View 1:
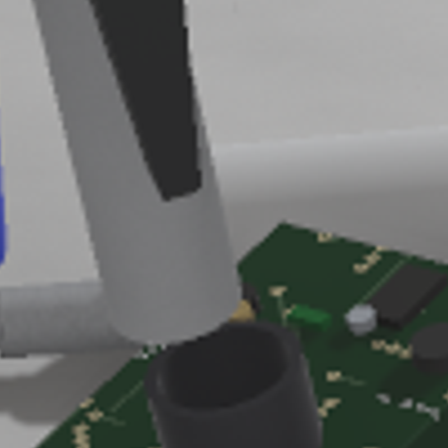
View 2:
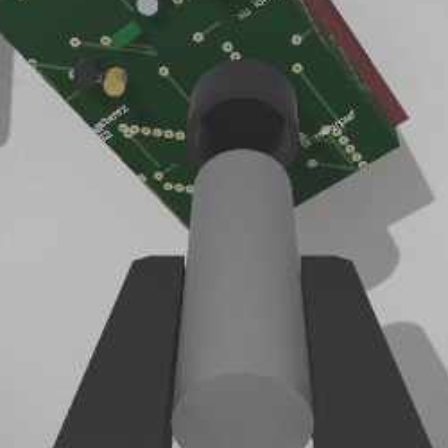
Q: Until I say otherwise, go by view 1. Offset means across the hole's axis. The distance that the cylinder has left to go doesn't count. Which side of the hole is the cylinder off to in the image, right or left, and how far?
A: Left, 3.4 mm
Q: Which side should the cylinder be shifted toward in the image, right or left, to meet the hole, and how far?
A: Right, 3.4 mm
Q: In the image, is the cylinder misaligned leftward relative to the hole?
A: Yes
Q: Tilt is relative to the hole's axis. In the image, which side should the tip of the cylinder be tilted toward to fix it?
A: Right
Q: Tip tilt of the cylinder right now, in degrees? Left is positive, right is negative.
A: +2°
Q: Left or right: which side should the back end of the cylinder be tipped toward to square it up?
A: Left
